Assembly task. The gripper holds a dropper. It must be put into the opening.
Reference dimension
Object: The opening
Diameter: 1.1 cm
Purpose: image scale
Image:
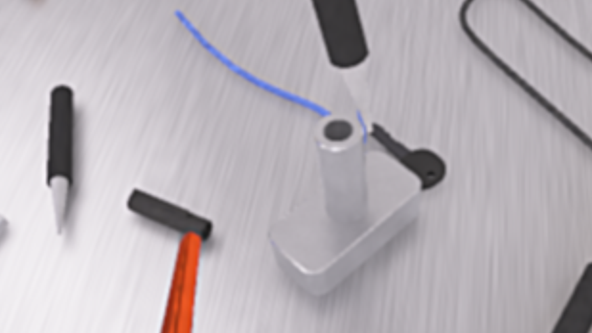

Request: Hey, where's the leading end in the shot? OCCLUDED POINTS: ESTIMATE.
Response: [369, 130]
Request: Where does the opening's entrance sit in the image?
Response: [337, 130]
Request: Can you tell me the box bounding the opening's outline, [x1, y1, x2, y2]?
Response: [322, 119, 353, 141]
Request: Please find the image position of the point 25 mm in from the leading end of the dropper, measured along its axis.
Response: [353, 71]
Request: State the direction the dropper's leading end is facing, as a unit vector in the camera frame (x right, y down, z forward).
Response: [0.18, 0.69, 0.70]
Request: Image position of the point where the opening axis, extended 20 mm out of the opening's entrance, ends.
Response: [333, 89]
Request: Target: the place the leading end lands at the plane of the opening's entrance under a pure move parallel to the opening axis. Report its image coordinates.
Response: [370, 140]
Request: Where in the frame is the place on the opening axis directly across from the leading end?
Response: [336, 120]
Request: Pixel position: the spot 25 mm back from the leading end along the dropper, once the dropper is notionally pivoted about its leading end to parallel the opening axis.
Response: [366, 77]
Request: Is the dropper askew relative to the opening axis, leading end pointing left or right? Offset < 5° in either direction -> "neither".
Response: Right
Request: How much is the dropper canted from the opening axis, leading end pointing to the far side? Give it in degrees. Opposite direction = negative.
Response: -9
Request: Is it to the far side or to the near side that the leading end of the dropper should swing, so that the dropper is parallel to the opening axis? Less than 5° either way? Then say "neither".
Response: Far side
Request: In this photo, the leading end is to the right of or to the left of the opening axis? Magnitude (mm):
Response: 11.1 mm right
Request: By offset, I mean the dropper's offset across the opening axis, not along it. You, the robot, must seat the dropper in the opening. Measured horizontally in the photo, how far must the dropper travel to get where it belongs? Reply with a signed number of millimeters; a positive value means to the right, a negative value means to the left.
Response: -11.1 mm
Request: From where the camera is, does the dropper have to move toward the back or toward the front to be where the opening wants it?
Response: back
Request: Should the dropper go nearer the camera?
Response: No
